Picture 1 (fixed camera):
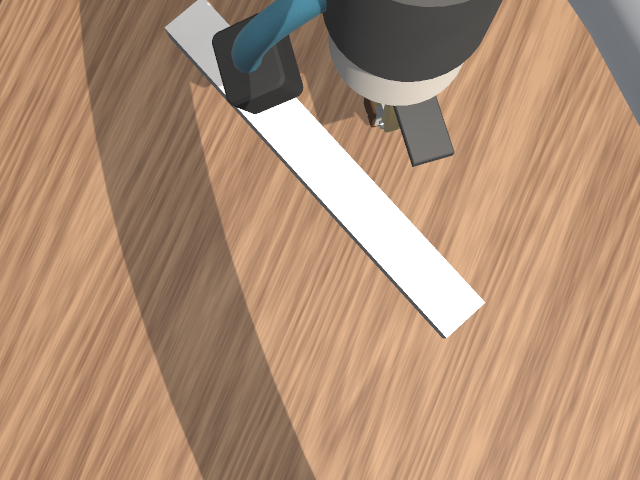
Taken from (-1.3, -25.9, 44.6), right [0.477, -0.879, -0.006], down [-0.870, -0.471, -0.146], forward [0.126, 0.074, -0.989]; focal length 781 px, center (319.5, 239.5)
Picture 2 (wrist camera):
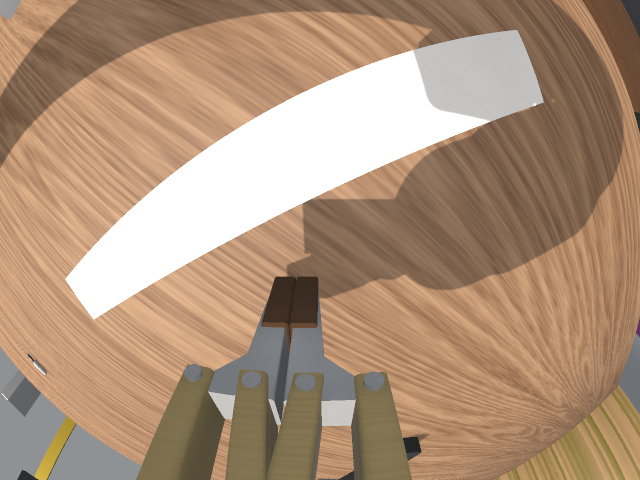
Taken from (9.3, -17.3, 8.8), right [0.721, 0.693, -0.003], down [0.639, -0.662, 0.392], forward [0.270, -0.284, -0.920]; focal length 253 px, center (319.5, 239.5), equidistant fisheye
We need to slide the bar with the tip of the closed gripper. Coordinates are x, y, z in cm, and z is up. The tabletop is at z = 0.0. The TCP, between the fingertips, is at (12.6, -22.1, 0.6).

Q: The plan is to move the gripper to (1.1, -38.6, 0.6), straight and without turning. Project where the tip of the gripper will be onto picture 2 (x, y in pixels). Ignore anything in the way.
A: (56, 312)

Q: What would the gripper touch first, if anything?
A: The bar

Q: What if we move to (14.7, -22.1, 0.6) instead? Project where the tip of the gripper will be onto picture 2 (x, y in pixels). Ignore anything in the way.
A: (334, 321)

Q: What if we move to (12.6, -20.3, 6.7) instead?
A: (340, 425)

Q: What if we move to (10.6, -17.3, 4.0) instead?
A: (370, 185)

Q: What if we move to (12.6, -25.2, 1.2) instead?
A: (250, 340)
